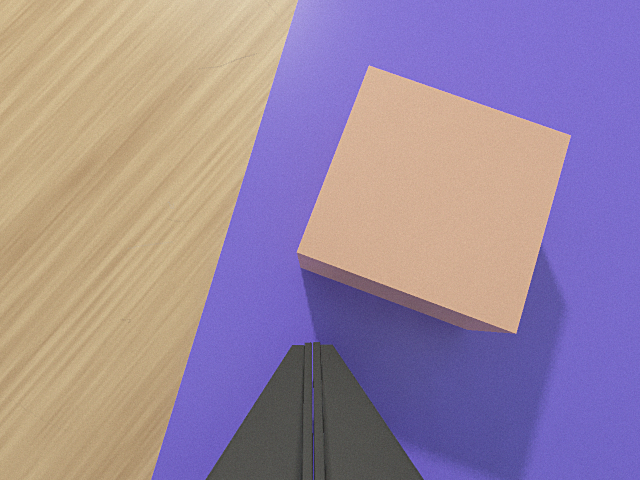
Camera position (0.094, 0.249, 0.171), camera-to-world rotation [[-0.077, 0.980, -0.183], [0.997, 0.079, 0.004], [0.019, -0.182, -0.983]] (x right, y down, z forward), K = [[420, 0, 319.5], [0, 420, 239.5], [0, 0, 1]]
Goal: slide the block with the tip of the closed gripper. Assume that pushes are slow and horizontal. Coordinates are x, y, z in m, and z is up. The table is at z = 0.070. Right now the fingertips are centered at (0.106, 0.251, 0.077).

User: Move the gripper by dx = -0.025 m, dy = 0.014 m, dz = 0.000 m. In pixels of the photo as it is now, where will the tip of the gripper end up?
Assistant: (384, 266)

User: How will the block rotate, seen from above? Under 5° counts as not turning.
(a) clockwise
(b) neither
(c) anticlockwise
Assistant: b

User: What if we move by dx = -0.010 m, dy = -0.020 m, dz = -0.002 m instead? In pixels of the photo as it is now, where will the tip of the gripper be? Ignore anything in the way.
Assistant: (225, 320)

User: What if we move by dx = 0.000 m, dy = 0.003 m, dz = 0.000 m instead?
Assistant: (324, 376)

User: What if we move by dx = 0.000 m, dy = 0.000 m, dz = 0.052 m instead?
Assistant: (313, 453)
